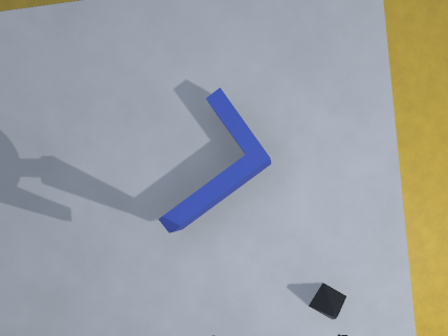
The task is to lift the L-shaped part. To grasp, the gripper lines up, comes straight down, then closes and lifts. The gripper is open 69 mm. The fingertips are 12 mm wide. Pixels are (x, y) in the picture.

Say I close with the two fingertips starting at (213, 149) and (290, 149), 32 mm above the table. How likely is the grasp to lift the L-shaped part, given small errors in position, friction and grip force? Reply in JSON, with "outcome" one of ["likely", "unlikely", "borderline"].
{"outcome": "borderline"}
